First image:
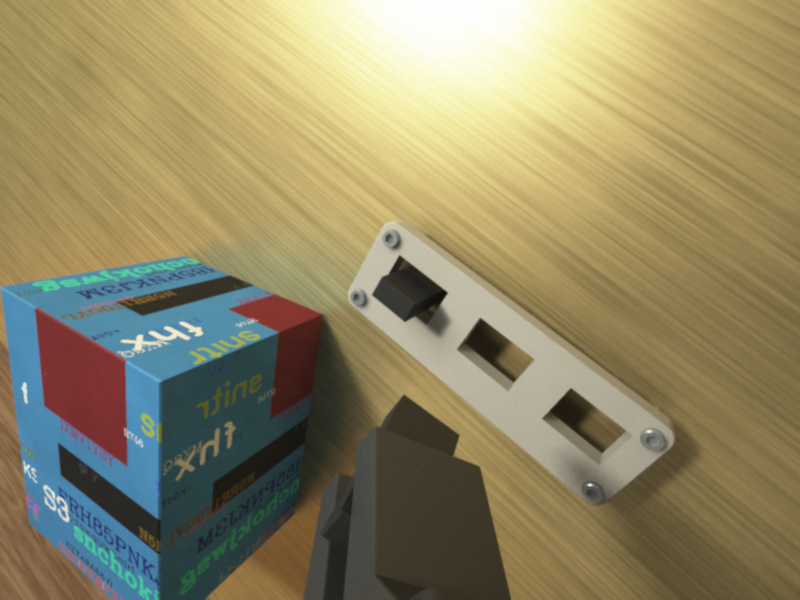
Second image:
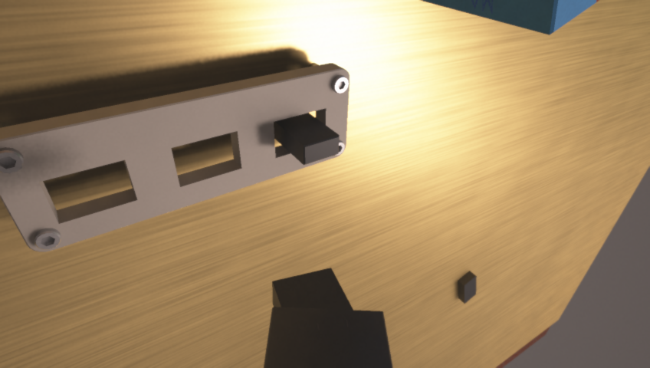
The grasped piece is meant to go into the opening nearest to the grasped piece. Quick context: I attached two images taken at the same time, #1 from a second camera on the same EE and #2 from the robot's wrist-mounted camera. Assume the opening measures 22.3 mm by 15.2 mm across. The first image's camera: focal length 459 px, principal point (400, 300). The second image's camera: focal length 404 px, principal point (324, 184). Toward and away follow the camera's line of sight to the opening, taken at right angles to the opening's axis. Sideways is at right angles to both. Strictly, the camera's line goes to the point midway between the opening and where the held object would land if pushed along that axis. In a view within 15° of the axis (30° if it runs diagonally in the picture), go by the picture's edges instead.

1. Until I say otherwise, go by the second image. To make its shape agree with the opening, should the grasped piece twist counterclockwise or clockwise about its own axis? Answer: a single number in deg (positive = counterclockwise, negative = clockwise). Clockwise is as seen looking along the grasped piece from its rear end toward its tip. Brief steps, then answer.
Across its tip, its midline runs from (273, 290) to (327, 278)
Matched to the opening, that would run from (273, 291) to (327, 276)
So it's rolled about 3° clockwise
Final answer: 3
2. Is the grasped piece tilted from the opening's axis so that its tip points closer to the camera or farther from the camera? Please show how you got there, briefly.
If it were straight, the grasped piece would be seen about 55° from end-on
It's seen about 50° from end-on
Its rear end leans 55 - 50 = 5° closer to the camera, so its tip points farther from the camera
Final answer: farther
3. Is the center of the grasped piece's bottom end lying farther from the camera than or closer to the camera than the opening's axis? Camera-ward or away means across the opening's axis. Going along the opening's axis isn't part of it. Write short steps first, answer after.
The second image: tip at (301, 284), opening at (208, 158)
The first image: tip at (422, 424), opening at (494, 354)
Let g be the gap along the axis, d the offset away from the second image's camera, and s the offset to the right in the second image
s ≈ -0.7 mm
In the second image it looks 37.6 mm out along the axis: 0.56 g + 0.83 d = 37.6
In the first image it looks 22.0 mm out along the axis: 0.44 g - 0.81 d + 0.39 s = 22.0
Solving: g = 59.8 mm, d = 5.0 mm
Final answer: farther
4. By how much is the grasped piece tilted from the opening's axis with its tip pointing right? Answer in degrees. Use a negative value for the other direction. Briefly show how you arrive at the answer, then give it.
Tip at (301, 284)
10 mm back along its center line: (314, 316)
If it were straight, that would be at (323, 313)
The difference has a component of 8.4 px left
At about 4.47 px/mm, that's 8.4 / 4.47 = 1.9 mm
Its rear end leans asin(1.9 / 10) = 11° that way, so its tip points right
Final answer: 11
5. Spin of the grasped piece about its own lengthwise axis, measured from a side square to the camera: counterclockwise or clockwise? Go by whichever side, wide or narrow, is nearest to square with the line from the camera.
clockwise
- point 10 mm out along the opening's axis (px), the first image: (485, 364)
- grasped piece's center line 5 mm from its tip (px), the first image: (416, 438)
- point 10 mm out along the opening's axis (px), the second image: (219, 173)
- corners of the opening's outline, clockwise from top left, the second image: (171, 148), (237, 131), (241, 168), (180, 187)
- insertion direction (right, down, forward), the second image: [-0.54, -0.50, 0.68]
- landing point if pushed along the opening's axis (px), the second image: (214, 169)
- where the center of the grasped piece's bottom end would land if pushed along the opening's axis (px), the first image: (499, 341)
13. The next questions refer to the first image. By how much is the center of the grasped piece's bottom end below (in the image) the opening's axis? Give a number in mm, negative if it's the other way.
-4.9
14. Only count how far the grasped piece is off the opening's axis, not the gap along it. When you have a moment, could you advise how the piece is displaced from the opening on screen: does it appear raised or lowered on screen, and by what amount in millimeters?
Raised, 4.9 mm
